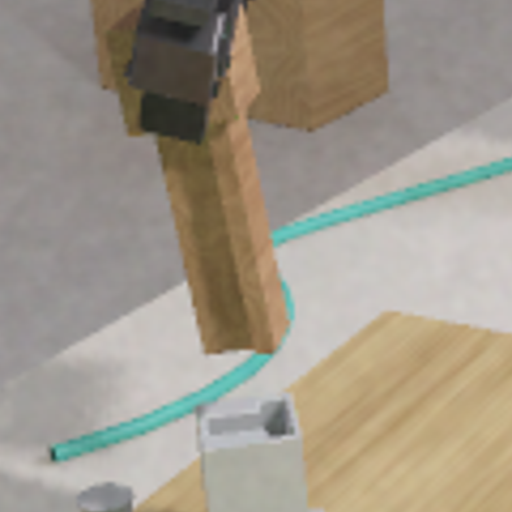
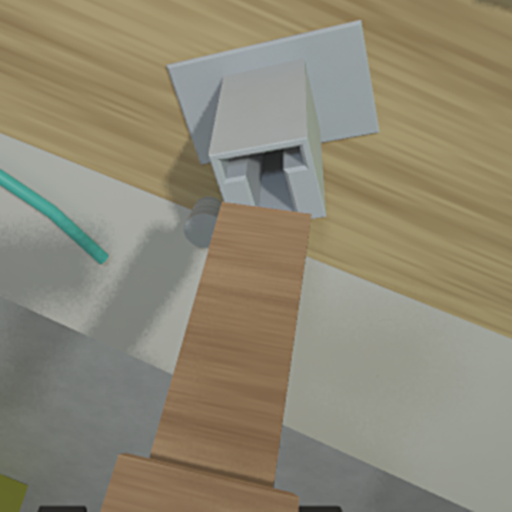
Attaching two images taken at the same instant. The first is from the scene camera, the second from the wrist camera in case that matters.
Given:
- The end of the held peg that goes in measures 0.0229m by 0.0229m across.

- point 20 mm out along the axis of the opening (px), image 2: (266, 229)
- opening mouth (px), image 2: (268, 187)
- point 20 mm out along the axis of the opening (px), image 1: (240, 359)
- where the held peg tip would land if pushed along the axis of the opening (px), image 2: (267, 182)
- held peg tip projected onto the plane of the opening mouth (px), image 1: (253, 419)

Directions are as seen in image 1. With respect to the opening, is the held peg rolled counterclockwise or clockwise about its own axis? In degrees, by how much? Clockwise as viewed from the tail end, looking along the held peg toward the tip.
16° clockwise
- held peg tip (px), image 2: (265, 236)

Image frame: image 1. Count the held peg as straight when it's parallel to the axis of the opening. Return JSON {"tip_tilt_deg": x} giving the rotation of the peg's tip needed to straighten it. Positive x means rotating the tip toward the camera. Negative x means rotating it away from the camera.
{"tip_tilt_deg": -8}
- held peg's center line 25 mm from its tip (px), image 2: (249, 312)

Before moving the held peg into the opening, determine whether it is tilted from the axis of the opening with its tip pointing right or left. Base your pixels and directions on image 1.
right
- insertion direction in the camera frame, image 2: [0.15, -0.57, 0.81]
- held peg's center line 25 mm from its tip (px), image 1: (228, 264)
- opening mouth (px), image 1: (247, 420)
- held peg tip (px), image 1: (245, 344)
